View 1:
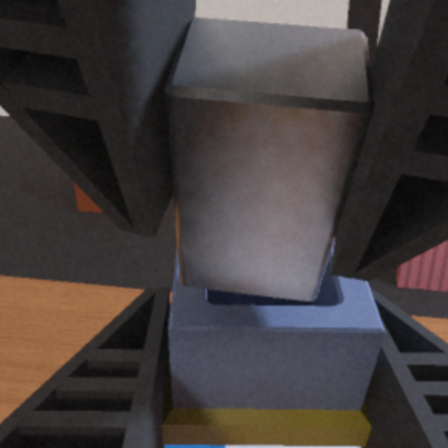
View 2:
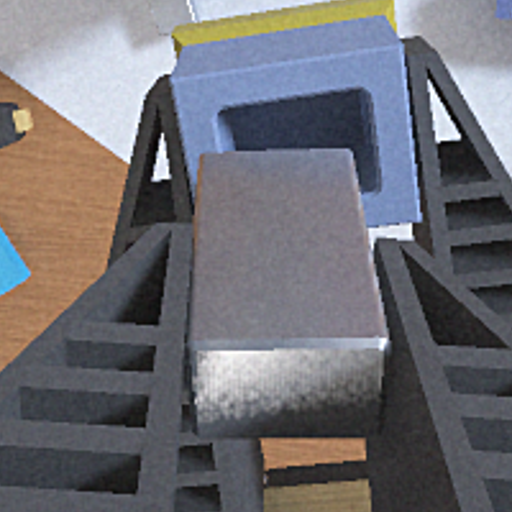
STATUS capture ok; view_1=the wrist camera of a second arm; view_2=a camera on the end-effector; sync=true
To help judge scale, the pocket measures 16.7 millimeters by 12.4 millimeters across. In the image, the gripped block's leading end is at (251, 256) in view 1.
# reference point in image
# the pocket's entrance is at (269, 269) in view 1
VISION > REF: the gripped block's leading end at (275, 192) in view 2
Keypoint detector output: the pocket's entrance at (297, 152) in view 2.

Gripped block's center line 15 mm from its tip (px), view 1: (260, 167)
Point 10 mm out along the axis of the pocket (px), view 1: (276, 207)
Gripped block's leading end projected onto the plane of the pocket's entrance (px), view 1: (249, 282)

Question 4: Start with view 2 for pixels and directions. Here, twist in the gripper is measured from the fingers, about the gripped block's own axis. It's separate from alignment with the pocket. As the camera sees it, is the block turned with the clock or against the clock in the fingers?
against

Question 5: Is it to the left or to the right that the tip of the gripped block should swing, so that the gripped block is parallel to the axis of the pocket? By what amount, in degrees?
1° right
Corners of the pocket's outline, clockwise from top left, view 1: (207, 239), (324, 241), (341, 303), (206, 301)
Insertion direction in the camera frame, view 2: [0.08, -0.33, 0.94]

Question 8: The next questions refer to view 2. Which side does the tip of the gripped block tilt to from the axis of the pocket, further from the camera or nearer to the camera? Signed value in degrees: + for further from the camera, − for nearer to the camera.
-13
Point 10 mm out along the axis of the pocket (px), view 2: (300, 188)
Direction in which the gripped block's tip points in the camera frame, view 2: [0.04, -0.53, 0.85]
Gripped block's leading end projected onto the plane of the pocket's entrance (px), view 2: (275, 177)

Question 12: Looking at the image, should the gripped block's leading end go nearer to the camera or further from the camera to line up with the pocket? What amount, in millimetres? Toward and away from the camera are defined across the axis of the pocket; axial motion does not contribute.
2.8 mm nearer

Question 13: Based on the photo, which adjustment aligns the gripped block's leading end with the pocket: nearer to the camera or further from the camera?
Nearer
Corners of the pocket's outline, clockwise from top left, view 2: (214, 111), (366, 89), (379, 193), (232, 212)

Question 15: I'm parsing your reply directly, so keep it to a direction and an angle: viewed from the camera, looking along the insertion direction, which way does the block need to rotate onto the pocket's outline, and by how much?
counterclockwise 7°

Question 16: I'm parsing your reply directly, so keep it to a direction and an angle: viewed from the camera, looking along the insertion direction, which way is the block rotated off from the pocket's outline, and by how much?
clockwise 7°
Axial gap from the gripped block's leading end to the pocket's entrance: 4.3 mm

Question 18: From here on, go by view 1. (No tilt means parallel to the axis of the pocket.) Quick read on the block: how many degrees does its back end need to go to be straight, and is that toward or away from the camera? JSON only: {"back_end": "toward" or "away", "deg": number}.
{"back_end": "away", "deg": 13}

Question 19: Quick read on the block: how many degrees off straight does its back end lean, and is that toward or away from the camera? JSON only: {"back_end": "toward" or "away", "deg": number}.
{"back_end": "toward", "deg": 13}
